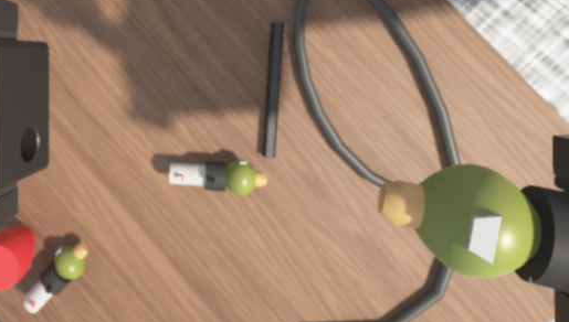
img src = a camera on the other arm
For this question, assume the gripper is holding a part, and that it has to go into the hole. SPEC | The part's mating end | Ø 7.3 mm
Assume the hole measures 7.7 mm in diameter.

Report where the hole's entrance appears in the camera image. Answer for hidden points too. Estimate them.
(30, 144)
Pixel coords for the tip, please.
(381, 198)
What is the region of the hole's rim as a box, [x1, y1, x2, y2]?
[21, 127, 38, 161]
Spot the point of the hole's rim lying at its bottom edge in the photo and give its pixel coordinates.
(28, 161)
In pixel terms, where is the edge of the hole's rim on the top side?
(32, 127)
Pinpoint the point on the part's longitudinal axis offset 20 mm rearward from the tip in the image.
(533, 233)
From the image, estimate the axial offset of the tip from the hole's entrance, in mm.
69.3 mm
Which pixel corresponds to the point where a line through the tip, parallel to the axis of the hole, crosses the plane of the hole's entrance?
(27, 162)
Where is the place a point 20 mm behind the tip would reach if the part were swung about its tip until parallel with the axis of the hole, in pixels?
(533, 213)
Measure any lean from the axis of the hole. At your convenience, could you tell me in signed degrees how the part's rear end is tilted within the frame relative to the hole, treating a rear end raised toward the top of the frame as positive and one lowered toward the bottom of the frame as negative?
-8°
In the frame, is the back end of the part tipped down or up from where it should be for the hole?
down
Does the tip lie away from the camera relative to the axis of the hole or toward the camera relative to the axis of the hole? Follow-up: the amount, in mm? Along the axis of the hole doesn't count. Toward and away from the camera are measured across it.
Toward, 0.1 mm
